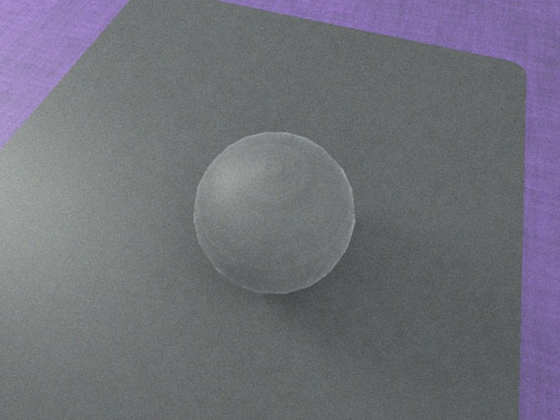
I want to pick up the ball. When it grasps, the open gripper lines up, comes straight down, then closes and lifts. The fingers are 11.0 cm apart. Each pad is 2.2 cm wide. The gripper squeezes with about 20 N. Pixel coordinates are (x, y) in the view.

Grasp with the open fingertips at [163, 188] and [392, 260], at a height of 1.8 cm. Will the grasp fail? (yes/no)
no
